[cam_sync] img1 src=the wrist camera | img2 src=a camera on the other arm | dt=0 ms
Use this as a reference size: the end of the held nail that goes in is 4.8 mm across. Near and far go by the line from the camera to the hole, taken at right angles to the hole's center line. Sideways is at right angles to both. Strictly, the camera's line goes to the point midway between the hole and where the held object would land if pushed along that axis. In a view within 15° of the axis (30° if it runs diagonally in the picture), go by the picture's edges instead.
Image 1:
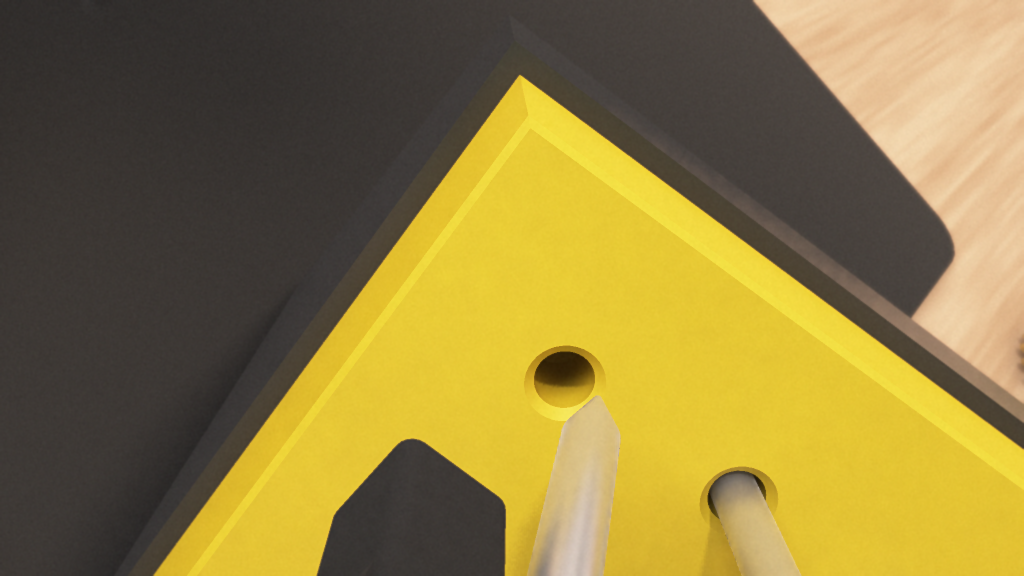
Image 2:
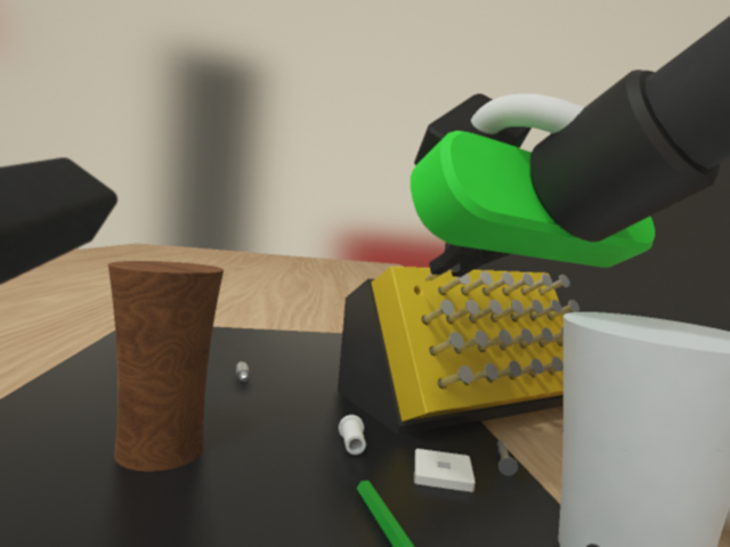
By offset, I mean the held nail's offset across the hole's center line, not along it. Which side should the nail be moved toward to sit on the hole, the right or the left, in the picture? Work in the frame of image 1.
left

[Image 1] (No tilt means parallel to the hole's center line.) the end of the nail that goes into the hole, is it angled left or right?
right

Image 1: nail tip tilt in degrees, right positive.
10.1

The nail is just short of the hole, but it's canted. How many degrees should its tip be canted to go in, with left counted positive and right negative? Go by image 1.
+10.1°

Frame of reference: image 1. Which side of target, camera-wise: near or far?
Near.

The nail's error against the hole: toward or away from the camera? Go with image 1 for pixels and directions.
Toward

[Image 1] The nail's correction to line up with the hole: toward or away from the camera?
Away
